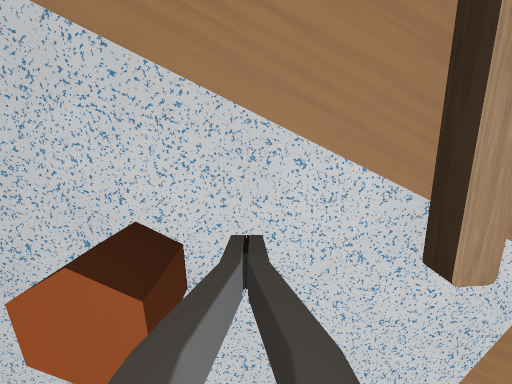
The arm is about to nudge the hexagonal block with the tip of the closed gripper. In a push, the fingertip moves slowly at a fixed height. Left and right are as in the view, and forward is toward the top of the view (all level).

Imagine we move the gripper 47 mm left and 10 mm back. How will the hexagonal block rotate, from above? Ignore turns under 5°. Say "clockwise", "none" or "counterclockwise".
none
